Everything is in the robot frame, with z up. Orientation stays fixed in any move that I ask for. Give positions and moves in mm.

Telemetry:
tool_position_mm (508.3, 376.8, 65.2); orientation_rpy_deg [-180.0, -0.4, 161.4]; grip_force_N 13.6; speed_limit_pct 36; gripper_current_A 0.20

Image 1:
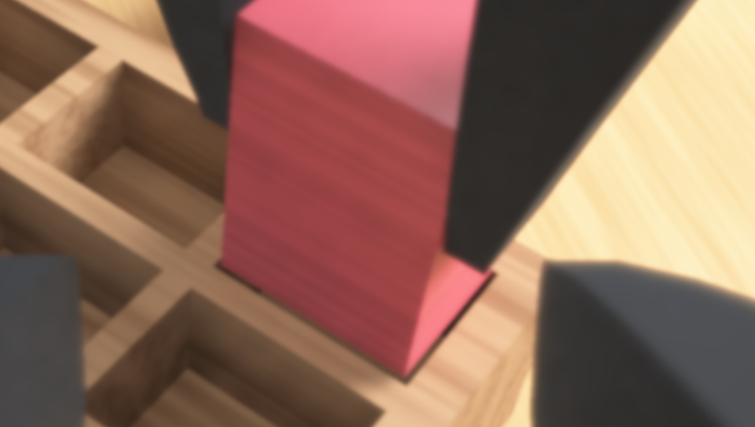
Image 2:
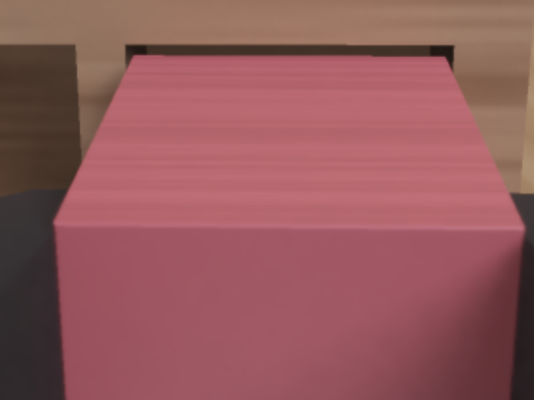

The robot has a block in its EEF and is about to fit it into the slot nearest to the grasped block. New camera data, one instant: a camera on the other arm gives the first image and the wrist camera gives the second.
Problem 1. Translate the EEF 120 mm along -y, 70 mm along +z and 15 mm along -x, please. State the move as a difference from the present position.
(-15.0, -120.0, 70.0)
